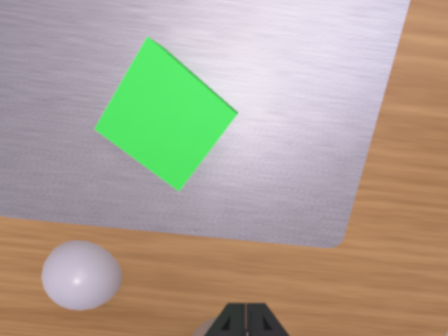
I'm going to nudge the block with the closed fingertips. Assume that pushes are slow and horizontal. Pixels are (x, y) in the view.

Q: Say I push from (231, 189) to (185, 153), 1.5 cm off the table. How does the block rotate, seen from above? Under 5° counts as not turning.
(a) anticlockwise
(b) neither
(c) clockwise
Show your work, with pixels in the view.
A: In the view, it goes mostly left.
The center of mass is at (171, 120).
The push's line passes below the center of mass.
Pushing left, below the center of mass, turns it clockwise.
Answer: c
